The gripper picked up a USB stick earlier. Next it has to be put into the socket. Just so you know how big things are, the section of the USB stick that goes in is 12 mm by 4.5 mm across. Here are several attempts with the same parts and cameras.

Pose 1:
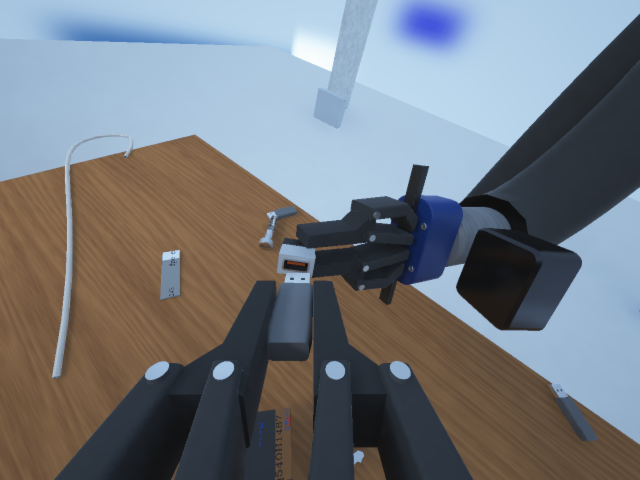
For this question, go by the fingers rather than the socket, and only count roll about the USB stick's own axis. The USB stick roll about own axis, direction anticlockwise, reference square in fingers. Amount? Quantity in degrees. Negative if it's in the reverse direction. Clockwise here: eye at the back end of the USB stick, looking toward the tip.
0
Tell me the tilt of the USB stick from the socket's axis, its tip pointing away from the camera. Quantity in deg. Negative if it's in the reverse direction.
0
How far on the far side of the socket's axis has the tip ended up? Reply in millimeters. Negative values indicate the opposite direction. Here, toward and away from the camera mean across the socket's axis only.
2.5
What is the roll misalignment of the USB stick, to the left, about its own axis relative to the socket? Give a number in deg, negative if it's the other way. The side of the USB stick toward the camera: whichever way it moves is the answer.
9
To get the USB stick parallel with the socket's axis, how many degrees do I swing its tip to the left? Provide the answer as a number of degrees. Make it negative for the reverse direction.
1
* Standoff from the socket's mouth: 6.2 mm

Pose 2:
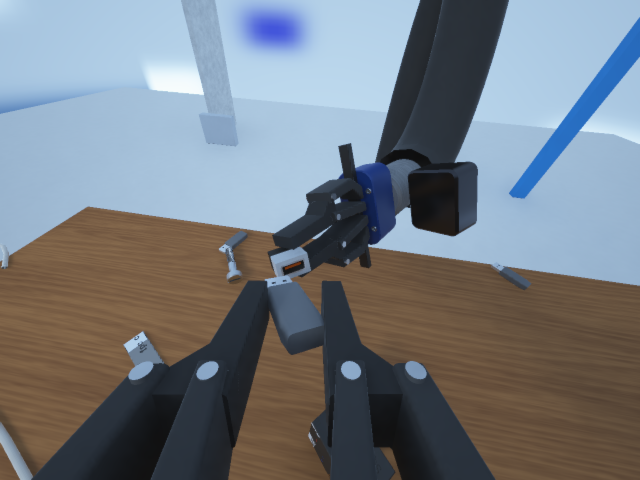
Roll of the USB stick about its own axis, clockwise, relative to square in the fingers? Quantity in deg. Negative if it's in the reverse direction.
-1
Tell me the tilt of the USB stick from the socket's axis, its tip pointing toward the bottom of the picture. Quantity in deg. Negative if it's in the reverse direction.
0
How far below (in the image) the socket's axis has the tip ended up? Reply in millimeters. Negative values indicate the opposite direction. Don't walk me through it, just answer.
1.4
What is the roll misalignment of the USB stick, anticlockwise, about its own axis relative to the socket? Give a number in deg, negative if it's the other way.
-11
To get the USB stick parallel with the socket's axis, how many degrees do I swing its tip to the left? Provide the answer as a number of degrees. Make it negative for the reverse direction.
0
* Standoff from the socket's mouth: 10.0 mm
